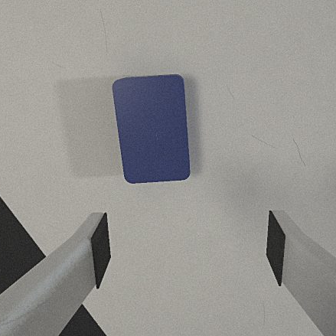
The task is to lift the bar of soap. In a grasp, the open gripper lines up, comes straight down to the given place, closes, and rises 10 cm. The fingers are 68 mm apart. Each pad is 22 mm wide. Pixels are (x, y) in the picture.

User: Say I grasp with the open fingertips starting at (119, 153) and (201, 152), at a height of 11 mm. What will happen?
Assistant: It's held firmly, and lifts cleanly.
